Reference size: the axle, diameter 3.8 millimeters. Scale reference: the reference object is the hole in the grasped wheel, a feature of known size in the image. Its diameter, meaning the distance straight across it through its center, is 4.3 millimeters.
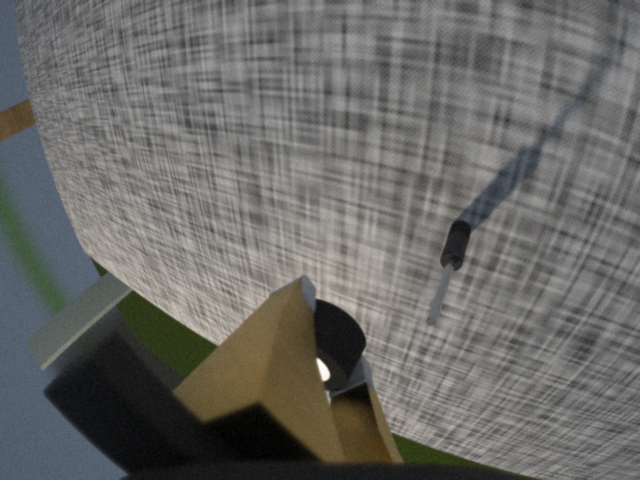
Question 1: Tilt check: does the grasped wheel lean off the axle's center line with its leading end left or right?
left
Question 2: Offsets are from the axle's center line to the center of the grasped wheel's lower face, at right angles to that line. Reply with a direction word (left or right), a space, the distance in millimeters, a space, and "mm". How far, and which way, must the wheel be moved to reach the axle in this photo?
right 31.8 mm
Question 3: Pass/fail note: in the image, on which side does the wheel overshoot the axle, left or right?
Left
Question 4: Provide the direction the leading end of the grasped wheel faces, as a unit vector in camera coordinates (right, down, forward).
[0.45, -0.58, 0.68]
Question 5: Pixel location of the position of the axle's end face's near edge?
[432, 320]
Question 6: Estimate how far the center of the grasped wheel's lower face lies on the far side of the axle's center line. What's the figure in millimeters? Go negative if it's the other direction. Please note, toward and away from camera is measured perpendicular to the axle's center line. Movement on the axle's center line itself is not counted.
8.8
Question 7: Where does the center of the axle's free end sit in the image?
[430, 323]
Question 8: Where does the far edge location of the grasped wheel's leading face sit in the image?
[320, 347]
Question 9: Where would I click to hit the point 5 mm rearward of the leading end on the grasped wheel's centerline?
[320, 338]
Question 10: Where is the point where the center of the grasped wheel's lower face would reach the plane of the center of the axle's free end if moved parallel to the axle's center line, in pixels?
[346, 298]
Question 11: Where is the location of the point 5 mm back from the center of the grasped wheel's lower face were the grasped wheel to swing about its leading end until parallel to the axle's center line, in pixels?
[320, 337]
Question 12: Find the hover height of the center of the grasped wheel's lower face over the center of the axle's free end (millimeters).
16.1 mm
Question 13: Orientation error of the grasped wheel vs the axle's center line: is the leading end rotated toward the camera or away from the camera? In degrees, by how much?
toward, 2°
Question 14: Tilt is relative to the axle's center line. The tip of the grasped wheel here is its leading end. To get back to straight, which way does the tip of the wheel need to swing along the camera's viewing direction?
Away from the camera
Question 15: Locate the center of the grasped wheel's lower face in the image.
[326, 327]
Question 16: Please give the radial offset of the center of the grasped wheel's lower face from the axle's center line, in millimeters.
33.0 mm
